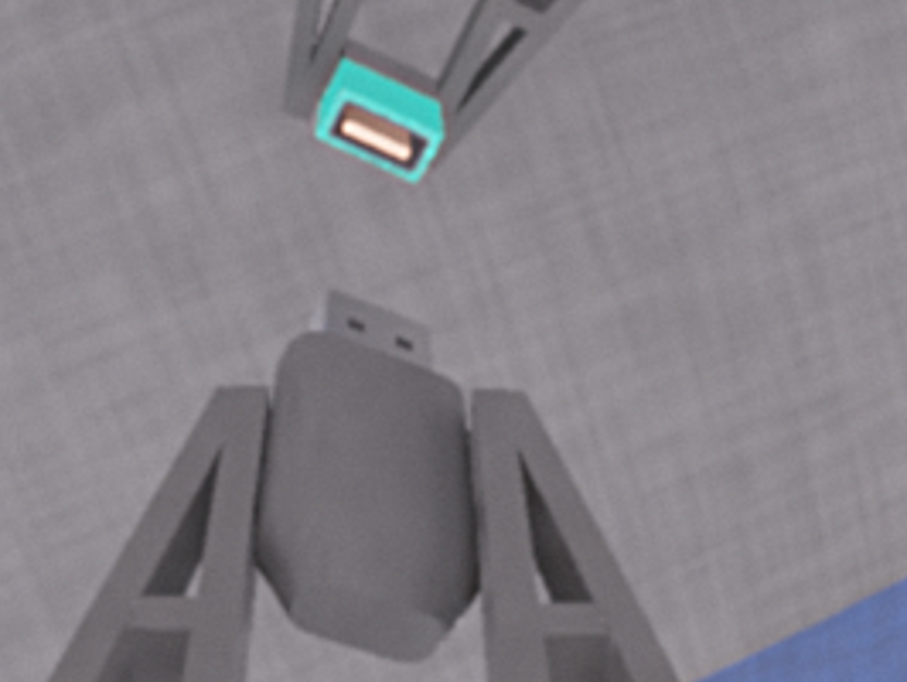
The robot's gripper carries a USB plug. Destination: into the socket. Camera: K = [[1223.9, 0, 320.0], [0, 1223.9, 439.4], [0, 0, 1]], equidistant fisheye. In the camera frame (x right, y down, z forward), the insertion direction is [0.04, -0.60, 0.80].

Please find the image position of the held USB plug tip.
(371, 322)
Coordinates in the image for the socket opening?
(379, 136)
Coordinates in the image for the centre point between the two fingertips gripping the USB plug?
(370, 419)
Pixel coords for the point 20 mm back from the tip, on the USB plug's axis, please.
(370, 435)
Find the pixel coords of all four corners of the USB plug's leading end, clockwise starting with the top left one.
(328, 285), (431, 326), (413, 358), (311, 318)
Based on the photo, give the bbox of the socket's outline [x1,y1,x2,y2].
[330, 103, 428, 170]
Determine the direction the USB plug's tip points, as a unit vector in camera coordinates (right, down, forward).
[0.04, -0.60, 0.80]
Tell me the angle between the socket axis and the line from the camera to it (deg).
22.4
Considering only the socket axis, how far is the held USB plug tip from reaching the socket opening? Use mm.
47 mm
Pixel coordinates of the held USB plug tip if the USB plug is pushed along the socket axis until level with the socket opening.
(373, 148)
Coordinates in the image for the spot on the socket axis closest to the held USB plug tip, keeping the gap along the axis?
(379, 308)
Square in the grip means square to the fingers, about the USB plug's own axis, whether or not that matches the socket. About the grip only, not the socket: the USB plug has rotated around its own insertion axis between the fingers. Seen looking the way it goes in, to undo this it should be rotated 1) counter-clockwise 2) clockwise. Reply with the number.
1
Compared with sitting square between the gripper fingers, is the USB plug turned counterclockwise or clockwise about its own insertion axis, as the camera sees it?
Clockwise
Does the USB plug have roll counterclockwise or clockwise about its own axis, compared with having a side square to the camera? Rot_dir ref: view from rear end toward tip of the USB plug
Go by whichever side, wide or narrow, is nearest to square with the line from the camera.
clockwise
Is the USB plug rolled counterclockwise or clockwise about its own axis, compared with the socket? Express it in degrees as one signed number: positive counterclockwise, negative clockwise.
2.3
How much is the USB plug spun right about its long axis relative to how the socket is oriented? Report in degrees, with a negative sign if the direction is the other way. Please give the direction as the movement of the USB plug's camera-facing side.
-2.3
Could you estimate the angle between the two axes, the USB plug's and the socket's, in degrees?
0.4
